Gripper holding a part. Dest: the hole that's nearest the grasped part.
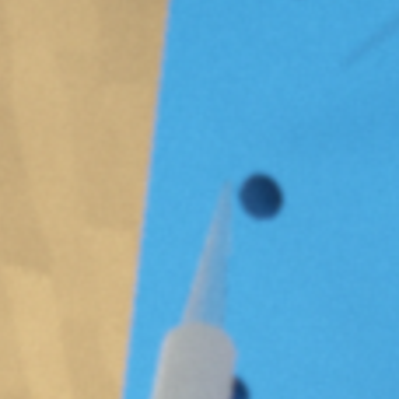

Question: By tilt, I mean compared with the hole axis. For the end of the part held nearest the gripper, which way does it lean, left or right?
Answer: right
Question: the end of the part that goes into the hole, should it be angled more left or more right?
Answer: right
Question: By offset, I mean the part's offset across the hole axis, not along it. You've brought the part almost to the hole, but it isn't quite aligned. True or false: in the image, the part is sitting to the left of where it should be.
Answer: True
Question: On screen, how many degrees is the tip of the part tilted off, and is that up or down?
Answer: 17°, up
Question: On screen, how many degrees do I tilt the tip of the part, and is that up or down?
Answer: 17°, down
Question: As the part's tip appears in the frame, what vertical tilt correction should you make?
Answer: Tip tilted down
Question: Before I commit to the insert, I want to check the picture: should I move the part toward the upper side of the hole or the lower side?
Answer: Move it toward the lower side in the picture.
